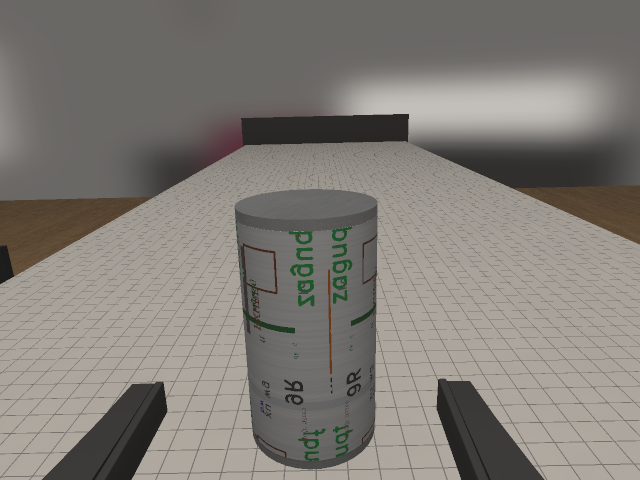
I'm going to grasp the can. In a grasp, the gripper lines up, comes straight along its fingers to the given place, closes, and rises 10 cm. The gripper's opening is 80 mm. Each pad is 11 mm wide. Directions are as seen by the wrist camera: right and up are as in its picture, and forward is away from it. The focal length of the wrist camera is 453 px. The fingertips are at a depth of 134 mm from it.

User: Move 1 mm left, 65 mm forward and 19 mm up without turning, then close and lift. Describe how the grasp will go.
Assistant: It slips out as the fingers close.

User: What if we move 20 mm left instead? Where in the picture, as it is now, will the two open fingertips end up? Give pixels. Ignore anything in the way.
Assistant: (99, 395) and (369, 393)

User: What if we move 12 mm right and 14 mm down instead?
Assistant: (205, 442) and (477, 440)

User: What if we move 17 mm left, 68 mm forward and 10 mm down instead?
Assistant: (179, 366) and (358, 364)

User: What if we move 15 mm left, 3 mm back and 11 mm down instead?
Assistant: (112, 437) and (388, 435)
